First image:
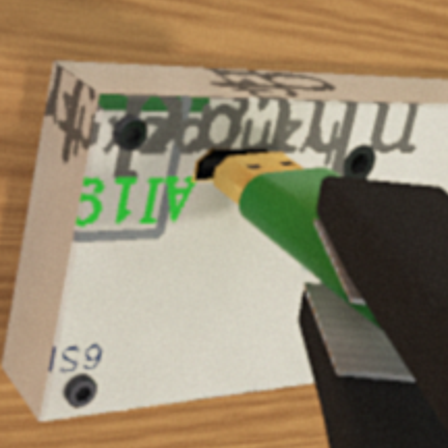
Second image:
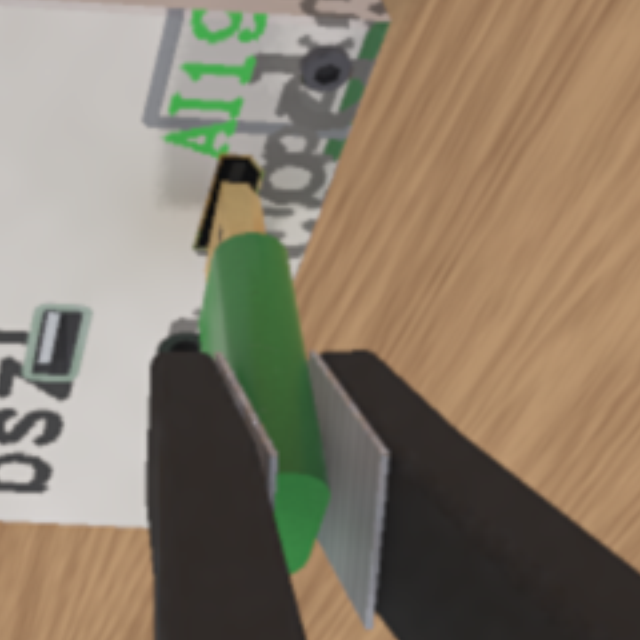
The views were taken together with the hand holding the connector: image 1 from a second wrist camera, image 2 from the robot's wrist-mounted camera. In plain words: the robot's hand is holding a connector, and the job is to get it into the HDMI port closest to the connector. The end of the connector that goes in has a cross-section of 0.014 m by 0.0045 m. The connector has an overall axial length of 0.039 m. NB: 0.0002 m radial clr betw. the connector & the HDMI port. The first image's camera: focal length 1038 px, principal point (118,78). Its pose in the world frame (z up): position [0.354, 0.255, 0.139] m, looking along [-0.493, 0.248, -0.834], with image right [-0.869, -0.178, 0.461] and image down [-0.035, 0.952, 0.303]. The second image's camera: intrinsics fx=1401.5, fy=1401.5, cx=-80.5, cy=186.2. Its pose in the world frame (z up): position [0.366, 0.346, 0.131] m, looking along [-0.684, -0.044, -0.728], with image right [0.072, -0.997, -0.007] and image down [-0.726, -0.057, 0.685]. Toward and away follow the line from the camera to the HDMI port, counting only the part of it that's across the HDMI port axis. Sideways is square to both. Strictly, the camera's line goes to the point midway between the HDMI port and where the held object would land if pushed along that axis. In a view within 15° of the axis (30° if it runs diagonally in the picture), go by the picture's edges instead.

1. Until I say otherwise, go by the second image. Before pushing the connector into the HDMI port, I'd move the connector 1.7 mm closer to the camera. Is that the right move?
Not yet. Tilt the connector's tail end 3° right, pivoting on its leading end. Turn it 4° clockwise, as seen from its tail end. Then make that move, and guide it straight in.
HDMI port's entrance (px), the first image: (235,164)
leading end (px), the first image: (252,166)
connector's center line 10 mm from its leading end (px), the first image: (290,195)
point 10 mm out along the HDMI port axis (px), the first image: (273,189)
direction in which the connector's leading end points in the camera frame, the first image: [-0.46, -0.35, 0.81]
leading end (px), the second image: (232,227)
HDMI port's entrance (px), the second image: (229,203)
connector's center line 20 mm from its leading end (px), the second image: (252,365)
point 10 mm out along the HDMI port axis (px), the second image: (243,268)
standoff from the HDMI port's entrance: 2.0 mm
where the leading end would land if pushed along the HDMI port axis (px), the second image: (230,214)
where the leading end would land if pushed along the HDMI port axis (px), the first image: (244,162)
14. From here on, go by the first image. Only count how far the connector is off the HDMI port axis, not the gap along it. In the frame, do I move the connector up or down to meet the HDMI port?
down
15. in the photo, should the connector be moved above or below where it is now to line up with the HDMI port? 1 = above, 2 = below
2
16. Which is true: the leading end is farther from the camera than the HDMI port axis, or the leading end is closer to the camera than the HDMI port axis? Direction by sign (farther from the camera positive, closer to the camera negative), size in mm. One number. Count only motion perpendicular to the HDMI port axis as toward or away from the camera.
1.3
